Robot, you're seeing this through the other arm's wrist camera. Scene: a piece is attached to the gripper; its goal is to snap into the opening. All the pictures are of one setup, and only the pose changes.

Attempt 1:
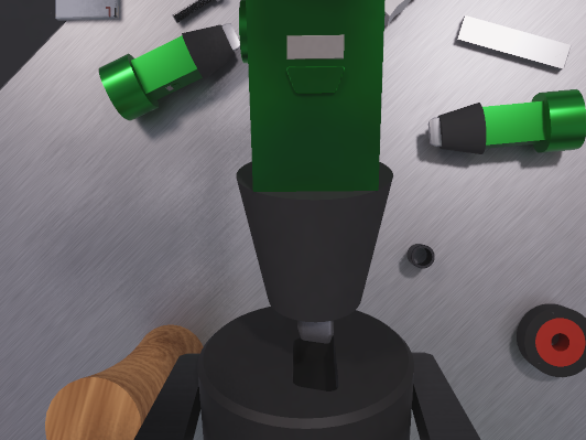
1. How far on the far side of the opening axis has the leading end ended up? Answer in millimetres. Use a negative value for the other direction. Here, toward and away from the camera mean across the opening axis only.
0
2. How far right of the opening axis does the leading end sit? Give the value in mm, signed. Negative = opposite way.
0

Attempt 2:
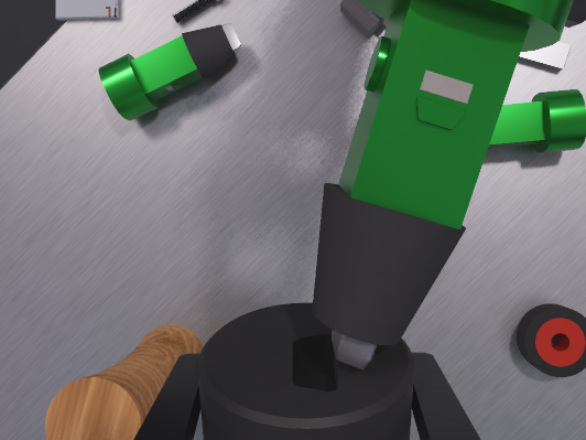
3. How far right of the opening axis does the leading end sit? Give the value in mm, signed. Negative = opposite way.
6

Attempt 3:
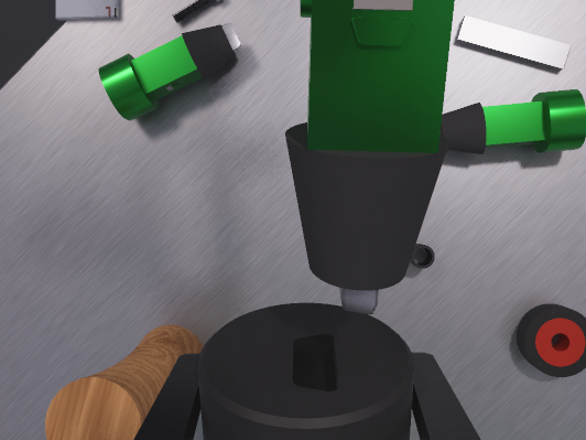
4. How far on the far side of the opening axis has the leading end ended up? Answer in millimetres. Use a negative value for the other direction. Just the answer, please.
-1
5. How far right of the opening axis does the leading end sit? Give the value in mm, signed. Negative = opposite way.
7

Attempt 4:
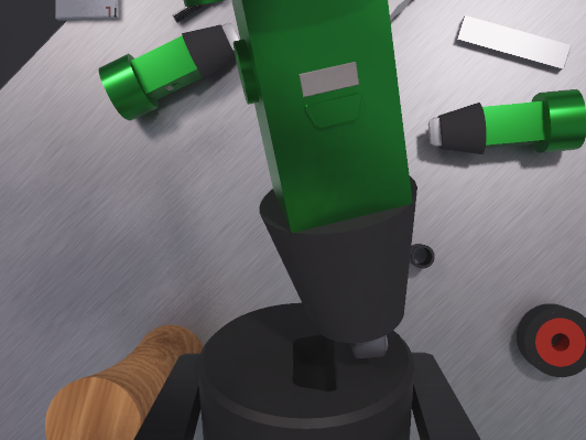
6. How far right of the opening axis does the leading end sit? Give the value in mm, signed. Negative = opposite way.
8

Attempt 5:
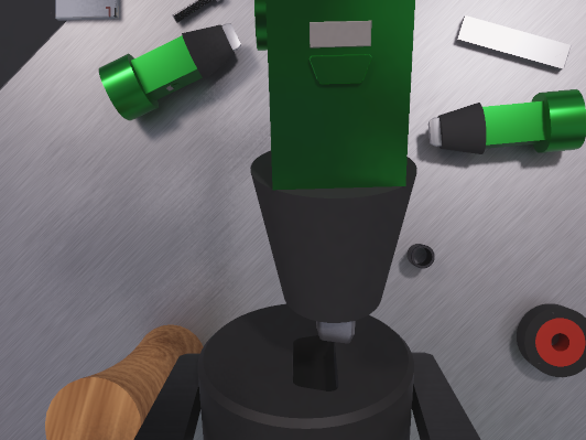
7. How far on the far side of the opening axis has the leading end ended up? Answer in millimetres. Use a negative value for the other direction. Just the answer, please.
-3
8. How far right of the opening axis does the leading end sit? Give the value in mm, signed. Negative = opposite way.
3

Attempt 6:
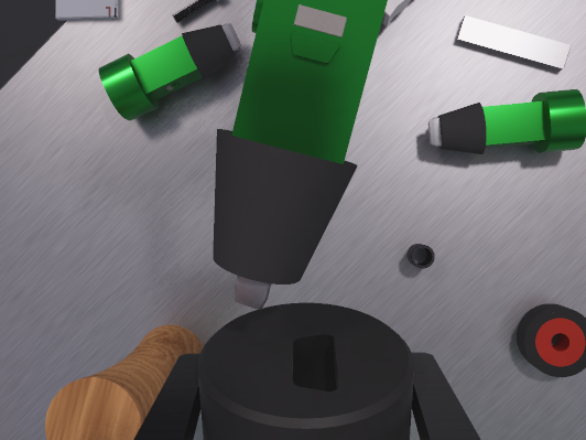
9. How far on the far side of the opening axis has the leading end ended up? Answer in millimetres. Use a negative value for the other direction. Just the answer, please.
4
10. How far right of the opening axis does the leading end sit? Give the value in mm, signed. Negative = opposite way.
-12

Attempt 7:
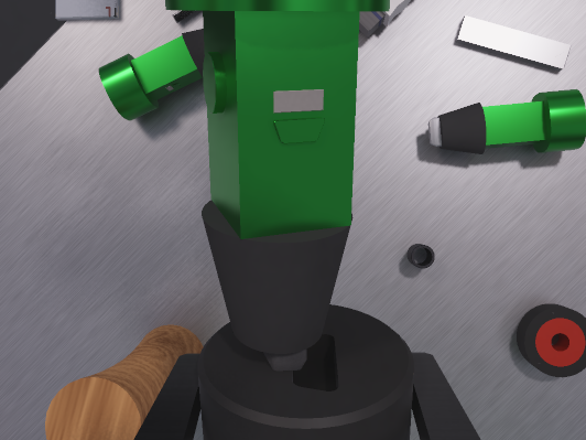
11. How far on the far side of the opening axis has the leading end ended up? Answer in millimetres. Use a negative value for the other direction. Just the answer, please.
3
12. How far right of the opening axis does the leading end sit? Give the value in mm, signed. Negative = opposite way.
-7

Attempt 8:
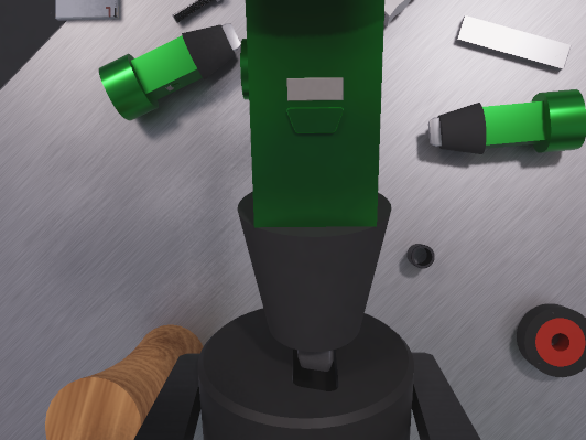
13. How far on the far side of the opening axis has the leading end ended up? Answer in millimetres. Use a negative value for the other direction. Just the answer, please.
0
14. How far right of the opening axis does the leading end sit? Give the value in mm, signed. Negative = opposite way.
0
